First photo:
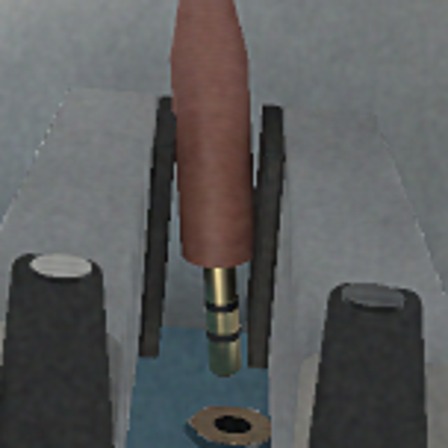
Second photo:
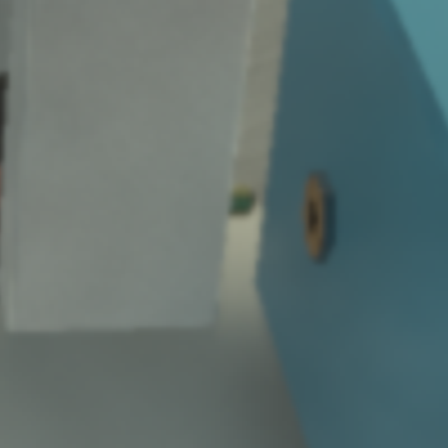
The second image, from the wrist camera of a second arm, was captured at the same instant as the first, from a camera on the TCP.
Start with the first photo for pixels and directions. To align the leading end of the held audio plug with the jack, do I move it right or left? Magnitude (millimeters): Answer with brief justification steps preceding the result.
Leading end at [225, 371], jack at [232, 425]
Gap along the axis ≈ 7.6 mm
Pushed straight in, it lands at [219, 437]
Its miss has a component of 11.6 px left
Scale that way ≈ 9.28 px/mm
Offset = 11.6 / 9.28 = 1.2 mm
Answer: Right, 1.2 mm
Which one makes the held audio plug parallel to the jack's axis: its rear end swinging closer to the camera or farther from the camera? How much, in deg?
Farther, 5°
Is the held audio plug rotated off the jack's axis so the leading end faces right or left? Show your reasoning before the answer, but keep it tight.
Leading end at [225, 371]
30 mm back along its center line: [211, 108]
If it were straight, that would be at [246, 100]
The difference has a component of 34.2 px left
At about 9.7 px/mm, that's 34.2 / 9.7 = 3.5 mm
Its rear end leans asin(3.5 / 30) = 7° that way, so its leading end points right
Answer: Right
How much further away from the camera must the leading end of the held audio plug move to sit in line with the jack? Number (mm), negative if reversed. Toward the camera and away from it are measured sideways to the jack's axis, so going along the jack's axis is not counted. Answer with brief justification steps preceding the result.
The first photo: leading end at [225, 371], jack at [232, 425]
The second photo: leading end at [250, 200], jack at [313, 216]
Let g be the gap along the axis, d the offset away from the first photo's camera, and s the offset to the right in the first photo
s ≈ -1.3 mm
In the first photo it looks 5.4 mm out along the axis: 0.9 g + 0.44 d = 5.4
In the second photo it looks -1.9 mm across the axis (down is positive): 0.81 d - 0.59 s = -1.9
Solving: g = 7.6 mm, d = -3.3 mm
Answer: +3.3
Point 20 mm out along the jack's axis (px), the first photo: [246, 251]
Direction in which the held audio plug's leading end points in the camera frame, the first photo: [0.07, 0.97, 0.24]
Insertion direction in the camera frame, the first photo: [-0.06, 0.98, 0.16]
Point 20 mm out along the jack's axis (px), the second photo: [135, 221]
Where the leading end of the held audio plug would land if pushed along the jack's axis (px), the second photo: [318, 199]
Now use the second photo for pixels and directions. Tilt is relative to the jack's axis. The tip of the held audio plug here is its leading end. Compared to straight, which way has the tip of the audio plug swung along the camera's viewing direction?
Away from the camera
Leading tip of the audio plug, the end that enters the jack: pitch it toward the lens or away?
Toward the lens
